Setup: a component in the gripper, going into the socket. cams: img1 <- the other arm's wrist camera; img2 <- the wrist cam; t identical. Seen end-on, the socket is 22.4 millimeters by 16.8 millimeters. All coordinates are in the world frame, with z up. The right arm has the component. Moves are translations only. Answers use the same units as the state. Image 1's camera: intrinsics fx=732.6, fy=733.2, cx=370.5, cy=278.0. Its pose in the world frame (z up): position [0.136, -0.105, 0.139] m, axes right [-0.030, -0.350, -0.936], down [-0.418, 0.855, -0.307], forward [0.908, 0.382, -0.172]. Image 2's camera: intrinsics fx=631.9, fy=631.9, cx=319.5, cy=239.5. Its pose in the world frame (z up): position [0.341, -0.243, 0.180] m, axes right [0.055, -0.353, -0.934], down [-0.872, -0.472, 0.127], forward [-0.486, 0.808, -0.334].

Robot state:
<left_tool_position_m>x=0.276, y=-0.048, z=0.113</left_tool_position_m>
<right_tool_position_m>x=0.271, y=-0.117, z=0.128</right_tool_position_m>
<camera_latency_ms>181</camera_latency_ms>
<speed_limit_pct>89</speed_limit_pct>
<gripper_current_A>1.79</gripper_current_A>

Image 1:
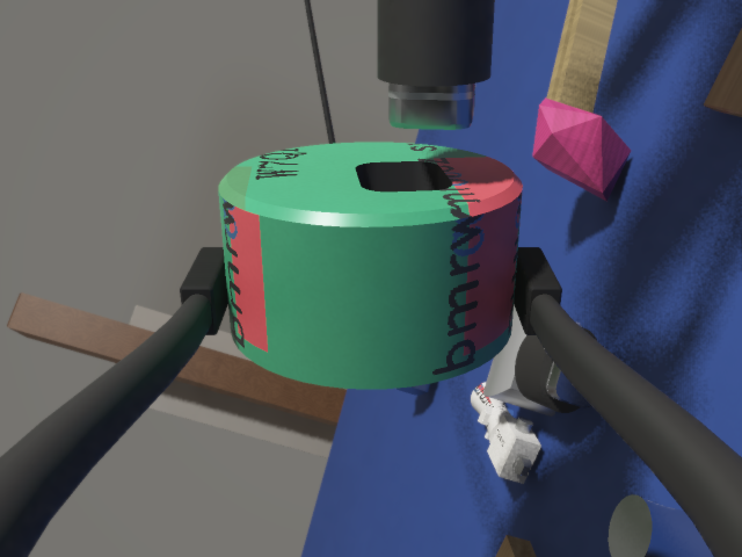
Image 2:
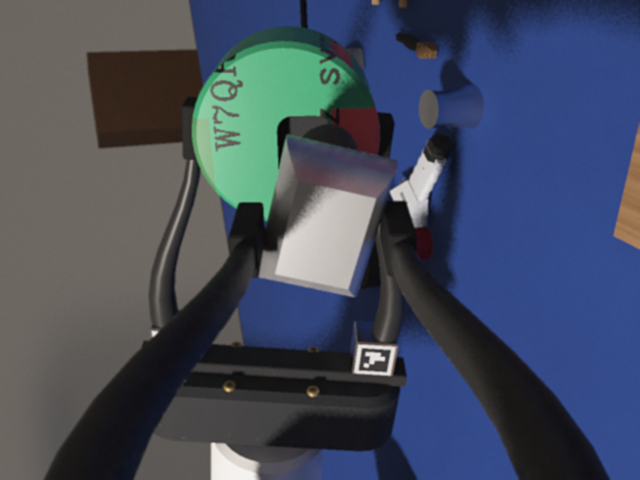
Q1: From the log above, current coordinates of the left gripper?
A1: x=0.276, y=-0.048, z=0.113
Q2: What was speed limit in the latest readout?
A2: 89%
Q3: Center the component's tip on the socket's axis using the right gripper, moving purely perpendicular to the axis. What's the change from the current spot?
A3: x=0.000, y=0.002, z=0.005
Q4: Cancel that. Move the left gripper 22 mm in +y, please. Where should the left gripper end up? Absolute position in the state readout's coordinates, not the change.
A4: x=0.276, y=-0.026, z=0.113
